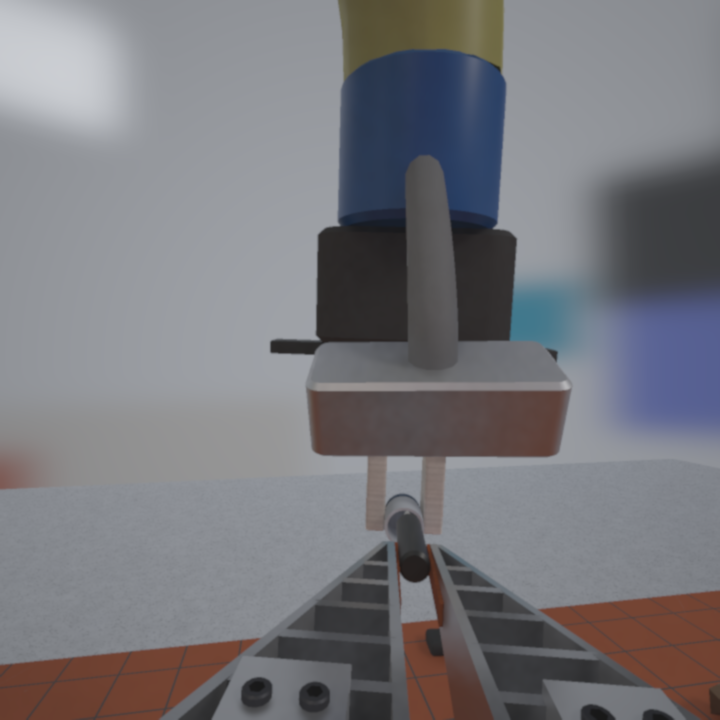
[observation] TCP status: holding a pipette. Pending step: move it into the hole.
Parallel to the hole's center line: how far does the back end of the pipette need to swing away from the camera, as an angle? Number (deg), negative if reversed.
1.3
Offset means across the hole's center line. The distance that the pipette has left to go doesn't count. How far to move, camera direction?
9.1 mm away from the camera.
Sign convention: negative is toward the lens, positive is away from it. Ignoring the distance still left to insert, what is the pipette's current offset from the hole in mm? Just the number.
-9.1
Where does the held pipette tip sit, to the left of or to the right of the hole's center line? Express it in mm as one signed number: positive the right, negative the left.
1.8
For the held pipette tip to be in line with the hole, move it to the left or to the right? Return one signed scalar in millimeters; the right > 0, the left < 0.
-1.8
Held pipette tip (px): [406, 512]
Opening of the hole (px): [404, 527]
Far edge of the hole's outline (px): [406, 544]
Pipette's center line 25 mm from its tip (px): [409, 532]
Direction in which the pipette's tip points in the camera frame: [0.07, 0.04, 1.00]
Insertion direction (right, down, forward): [0.06, 0.02, 1.00]
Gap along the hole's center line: 8.7 mm
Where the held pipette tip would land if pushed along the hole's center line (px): [405, 506]
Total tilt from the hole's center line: 1.3 deg
